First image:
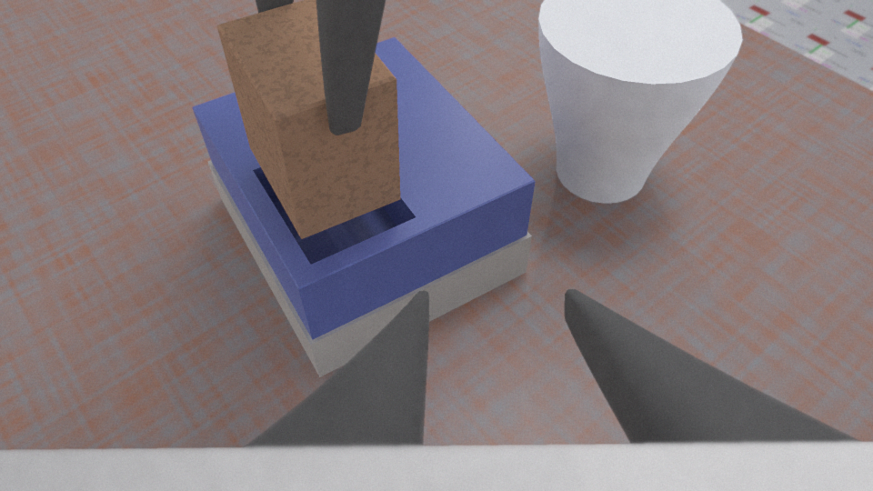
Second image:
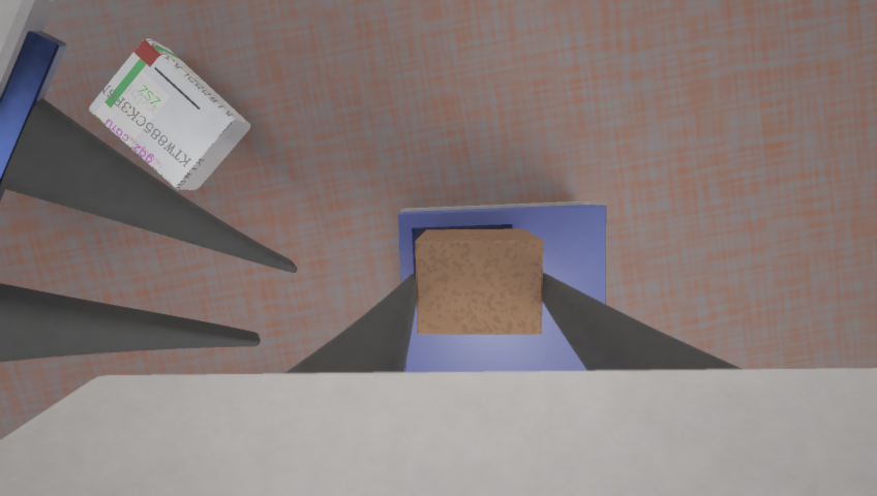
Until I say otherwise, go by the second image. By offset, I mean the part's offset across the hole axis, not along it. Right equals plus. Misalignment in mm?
5 mm
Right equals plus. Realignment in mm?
-5 mm
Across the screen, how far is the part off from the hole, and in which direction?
5 mm to the right
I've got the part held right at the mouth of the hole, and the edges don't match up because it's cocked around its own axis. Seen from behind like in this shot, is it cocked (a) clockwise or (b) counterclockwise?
a
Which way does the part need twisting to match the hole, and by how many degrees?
Counterclockwise, 2°
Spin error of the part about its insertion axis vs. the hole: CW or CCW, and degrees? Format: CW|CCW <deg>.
CW 2
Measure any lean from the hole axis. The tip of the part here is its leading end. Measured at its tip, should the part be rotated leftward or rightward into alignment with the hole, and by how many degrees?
Leftward, 2°
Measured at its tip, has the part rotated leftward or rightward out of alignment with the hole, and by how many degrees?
Rightward, 2°
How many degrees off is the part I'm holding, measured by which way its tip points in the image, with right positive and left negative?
2°
